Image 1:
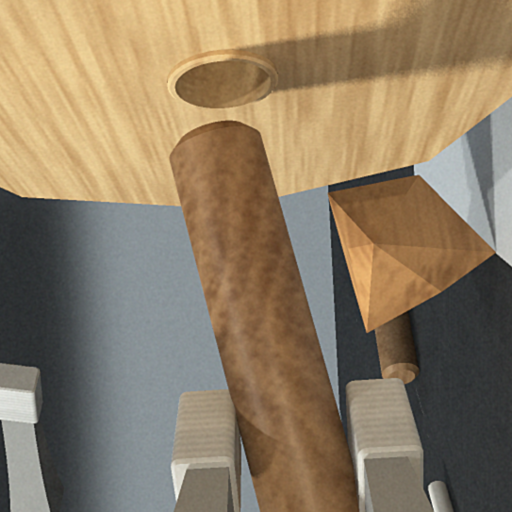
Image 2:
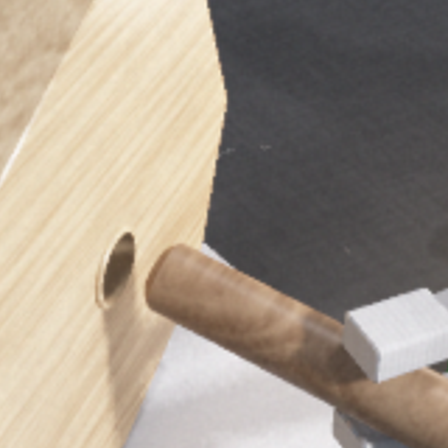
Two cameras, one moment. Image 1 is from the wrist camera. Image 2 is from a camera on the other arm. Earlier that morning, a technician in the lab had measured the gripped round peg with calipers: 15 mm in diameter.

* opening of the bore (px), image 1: (222, 85)
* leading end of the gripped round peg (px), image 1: (211, 136)
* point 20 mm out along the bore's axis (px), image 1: (230, 202)
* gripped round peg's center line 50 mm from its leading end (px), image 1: (295, 446)
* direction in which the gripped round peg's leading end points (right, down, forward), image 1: [-0.25, -0.95, 0.19]
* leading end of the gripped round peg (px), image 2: (157, 271)
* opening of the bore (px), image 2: (119, 268)
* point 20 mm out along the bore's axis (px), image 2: (209, 295)
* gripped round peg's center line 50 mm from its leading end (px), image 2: (384, 389)
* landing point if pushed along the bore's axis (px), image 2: (119, 260)
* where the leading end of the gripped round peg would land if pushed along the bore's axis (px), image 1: (209, 87)

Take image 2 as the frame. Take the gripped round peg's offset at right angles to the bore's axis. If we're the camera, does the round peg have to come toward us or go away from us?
away from us

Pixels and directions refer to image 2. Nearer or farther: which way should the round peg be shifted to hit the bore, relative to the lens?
Farther

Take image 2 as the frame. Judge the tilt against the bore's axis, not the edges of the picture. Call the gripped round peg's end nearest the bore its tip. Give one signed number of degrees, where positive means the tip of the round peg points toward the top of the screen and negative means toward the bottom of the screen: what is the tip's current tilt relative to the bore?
11

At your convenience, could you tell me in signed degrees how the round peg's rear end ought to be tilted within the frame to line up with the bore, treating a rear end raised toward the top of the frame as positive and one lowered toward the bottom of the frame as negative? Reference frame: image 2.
+11°

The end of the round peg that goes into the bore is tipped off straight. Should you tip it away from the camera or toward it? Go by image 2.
away

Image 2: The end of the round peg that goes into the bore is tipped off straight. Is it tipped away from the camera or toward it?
toward

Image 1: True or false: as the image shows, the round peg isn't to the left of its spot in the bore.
False

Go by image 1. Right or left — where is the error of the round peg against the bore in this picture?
Left
